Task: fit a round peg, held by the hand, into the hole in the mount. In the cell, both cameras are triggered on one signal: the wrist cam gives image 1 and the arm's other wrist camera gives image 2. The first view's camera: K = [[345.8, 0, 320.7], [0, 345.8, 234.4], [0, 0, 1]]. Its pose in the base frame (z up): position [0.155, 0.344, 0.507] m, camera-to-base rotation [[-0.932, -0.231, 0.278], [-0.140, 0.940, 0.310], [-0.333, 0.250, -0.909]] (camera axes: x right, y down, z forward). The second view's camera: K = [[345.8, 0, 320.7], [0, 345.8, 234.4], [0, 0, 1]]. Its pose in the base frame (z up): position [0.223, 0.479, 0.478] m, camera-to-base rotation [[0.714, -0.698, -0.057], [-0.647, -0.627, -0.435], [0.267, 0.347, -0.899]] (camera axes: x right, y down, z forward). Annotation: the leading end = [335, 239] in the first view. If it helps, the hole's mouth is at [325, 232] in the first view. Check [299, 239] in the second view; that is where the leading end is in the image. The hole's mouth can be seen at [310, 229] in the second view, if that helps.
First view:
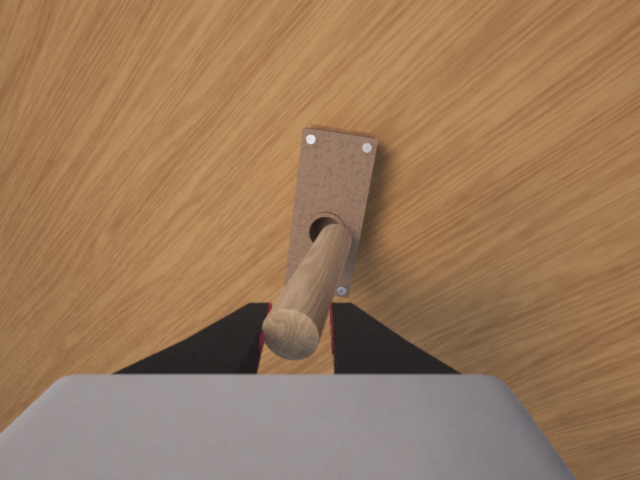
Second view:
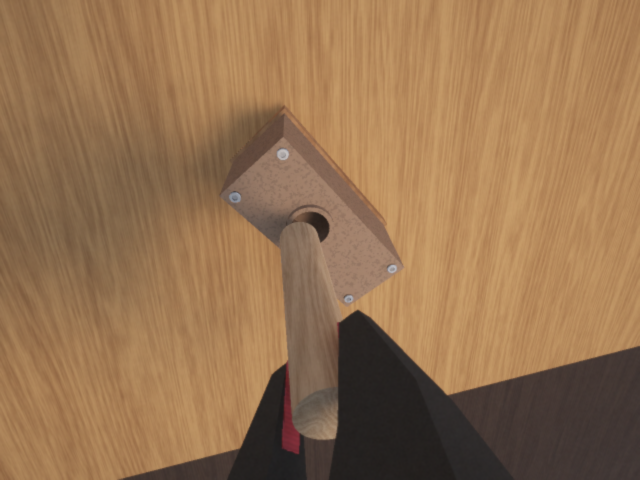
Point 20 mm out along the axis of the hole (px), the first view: [322, 243]
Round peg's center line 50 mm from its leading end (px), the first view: [318, 274]
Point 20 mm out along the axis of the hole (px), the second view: [312, 250]
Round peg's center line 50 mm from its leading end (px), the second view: [309, 299]
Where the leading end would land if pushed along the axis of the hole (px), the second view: [298, 234]
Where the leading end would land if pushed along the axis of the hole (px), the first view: [335, 237]
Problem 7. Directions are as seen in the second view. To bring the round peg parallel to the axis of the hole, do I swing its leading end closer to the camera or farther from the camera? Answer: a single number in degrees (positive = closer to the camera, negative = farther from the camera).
4.4
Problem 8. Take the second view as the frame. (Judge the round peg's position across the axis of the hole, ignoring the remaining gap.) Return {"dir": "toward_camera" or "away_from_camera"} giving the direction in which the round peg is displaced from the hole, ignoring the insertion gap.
{"dir": "away_from_camera"}
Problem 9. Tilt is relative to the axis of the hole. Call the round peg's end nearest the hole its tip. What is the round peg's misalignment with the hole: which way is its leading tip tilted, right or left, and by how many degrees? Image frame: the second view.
Left, 3.5 degrees
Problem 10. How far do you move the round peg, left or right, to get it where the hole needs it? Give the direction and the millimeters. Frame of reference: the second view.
6 mm right
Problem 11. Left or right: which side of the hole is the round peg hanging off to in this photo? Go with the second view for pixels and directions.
left
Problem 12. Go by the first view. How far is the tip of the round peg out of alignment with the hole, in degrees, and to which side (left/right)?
5.4 degrees, right
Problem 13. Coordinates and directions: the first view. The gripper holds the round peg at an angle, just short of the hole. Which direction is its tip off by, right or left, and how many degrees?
Right, 5.4 degrees
